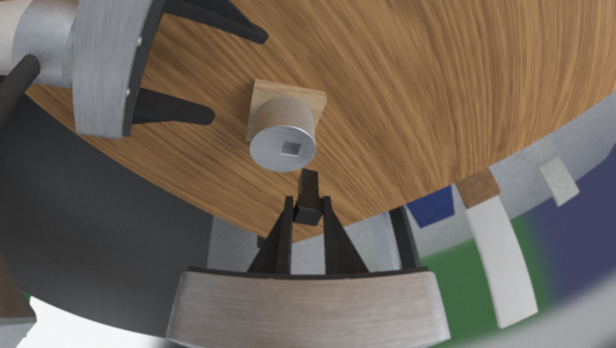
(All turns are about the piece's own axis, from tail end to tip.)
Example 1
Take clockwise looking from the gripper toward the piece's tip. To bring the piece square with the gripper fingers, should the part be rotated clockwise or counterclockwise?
Counterclockwise
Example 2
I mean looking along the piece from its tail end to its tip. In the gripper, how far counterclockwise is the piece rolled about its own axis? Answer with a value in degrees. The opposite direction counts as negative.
-15.9
